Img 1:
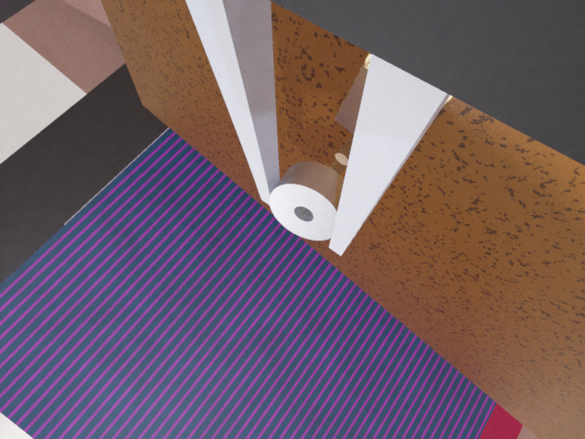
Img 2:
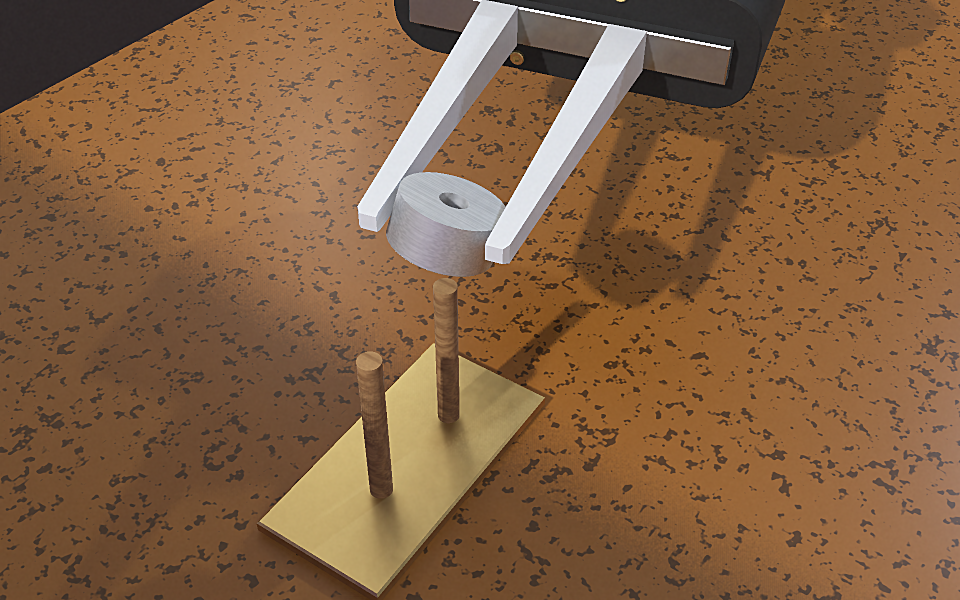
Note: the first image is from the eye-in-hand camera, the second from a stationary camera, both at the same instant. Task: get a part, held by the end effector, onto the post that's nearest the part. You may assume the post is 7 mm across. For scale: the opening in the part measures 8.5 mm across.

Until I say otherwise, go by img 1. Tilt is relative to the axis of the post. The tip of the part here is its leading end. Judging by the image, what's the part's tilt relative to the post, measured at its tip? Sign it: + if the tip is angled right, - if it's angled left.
-7°
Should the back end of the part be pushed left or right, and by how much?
Left, 7°
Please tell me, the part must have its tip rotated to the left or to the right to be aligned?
To the right.
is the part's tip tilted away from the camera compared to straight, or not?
yes
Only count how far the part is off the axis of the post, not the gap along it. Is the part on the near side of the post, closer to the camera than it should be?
No
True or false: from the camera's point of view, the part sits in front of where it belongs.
False
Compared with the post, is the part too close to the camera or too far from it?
Too far
